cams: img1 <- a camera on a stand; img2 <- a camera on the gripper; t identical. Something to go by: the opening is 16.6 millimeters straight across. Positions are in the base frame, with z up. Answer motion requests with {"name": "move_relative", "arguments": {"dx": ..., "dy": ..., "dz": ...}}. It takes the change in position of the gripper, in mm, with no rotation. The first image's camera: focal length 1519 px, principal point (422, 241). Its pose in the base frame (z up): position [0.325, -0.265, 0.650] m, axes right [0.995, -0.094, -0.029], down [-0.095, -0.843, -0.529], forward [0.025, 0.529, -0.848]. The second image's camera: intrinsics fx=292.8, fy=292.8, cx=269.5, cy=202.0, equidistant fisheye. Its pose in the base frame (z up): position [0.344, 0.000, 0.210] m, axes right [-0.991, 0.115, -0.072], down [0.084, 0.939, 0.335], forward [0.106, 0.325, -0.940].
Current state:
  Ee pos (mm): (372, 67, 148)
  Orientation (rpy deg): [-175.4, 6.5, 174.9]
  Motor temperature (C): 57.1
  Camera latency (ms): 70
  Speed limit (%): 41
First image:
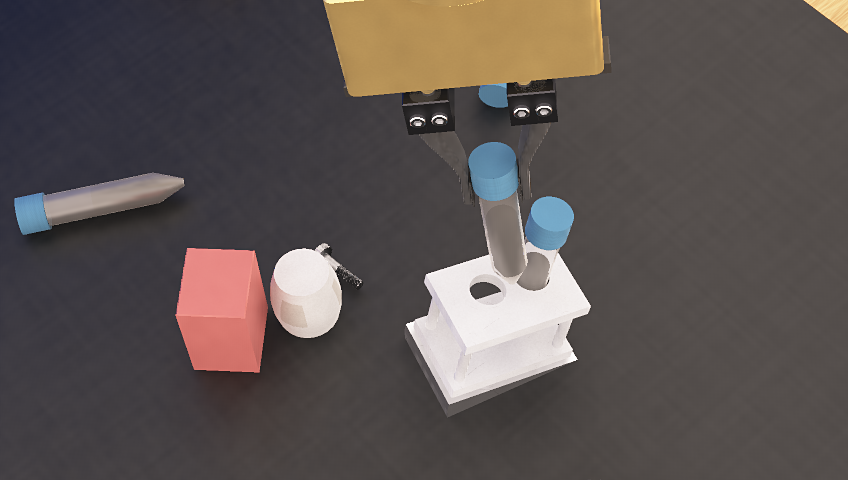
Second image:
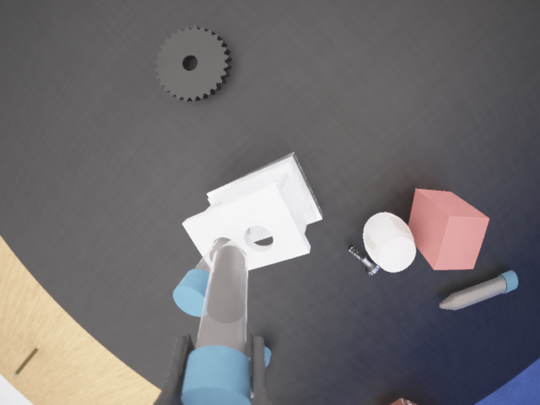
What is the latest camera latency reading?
70 ms
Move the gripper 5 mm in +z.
{"name": "move_relative", "arguments": {"dx": 0, "dy": 0, "dz": 5}}
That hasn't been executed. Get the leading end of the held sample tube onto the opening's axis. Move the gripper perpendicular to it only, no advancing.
{"name": "move_relative", "arguments": {"dx": -6, "dy": 8, "dz": 1}}
